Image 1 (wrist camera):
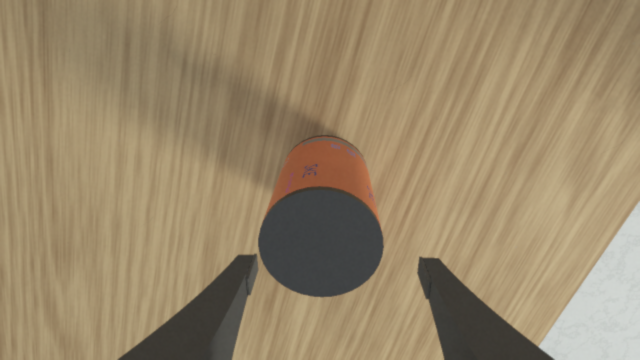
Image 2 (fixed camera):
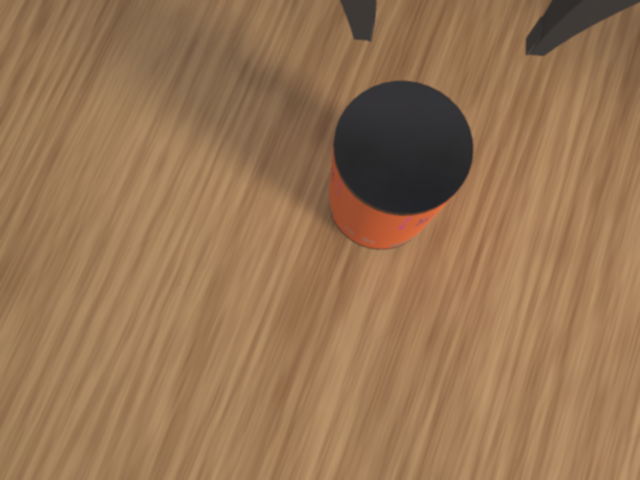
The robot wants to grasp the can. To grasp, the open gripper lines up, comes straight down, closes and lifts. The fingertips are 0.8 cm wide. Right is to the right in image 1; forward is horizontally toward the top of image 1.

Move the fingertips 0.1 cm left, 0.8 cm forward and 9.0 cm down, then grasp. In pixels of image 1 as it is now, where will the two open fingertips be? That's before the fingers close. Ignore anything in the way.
[283, 168] and [388, 169]

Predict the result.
It slips out as the fingers close.
